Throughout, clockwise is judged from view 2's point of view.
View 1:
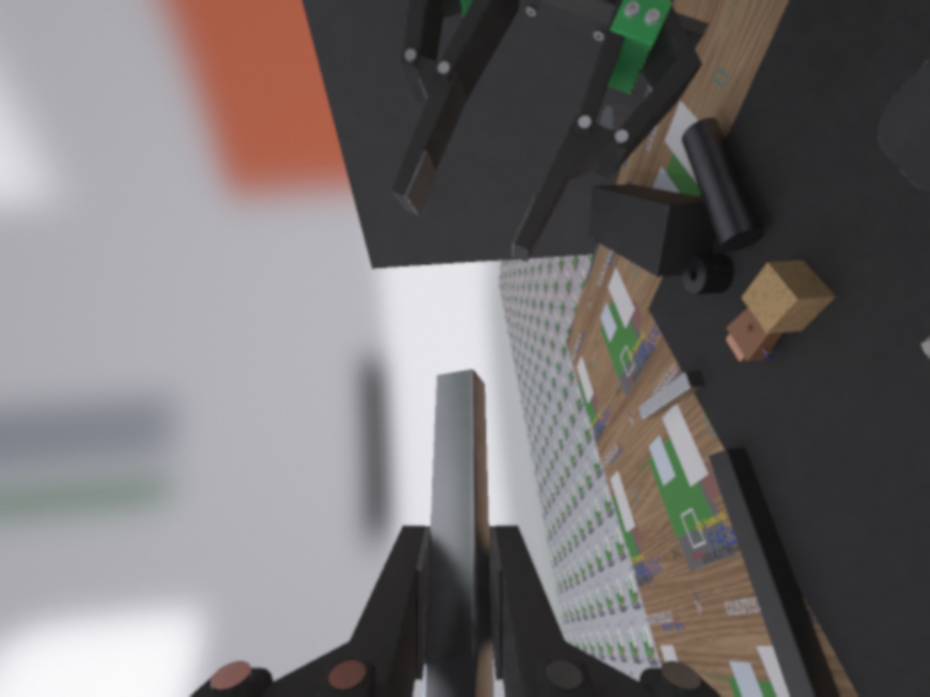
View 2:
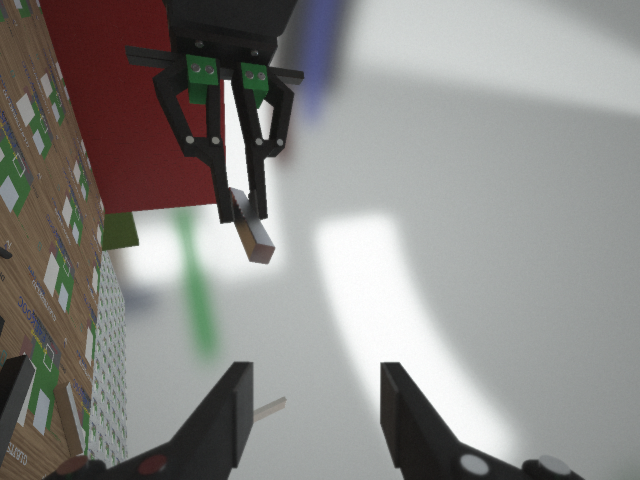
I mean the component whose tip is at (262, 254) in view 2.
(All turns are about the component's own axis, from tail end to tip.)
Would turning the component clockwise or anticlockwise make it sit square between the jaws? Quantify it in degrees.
21° anticlockwise

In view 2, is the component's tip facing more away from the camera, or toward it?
Toward

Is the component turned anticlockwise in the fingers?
No

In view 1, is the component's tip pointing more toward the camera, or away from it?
Away
